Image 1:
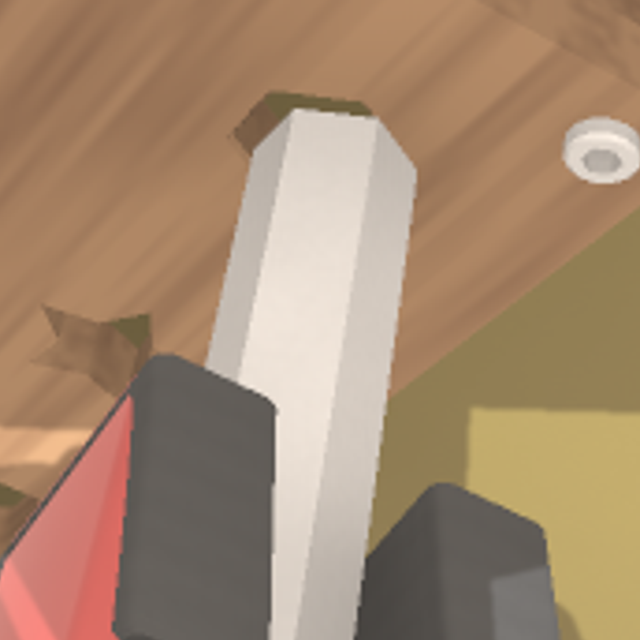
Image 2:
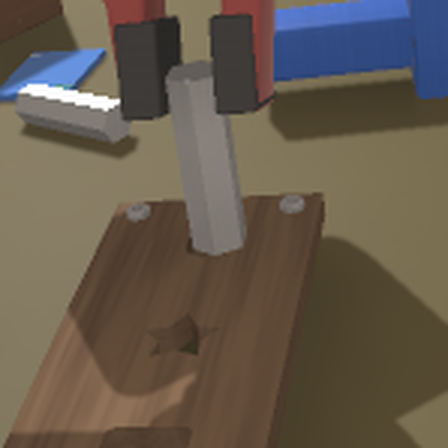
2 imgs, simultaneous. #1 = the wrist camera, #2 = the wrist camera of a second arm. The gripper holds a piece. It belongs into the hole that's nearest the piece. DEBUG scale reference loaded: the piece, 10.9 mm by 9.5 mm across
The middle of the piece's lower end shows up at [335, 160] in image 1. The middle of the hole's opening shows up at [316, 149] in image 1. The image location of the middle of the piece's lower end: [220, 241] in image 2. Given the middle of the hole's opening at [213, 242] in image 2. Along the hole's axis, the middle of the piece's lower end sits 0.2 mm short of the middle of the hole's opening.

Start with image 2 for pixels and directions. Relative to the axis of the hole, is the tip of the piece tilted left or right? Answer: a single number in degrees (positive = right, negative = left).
0
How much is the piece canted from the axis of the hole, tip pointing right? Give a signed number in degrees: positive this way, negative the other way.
0
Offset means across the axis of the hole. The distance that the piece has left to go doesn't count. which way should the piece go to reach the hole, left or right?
left
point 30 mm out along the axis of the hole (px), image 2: [189, 98]
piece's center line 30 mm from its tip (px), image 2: [197, 96]
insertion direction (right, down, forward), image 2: [0.06, 0.81, 0.58]
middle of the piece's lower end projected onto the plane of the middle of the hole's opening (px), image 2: [220, 241]
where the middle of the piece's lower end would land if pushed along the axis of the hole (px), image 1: [335, 158]
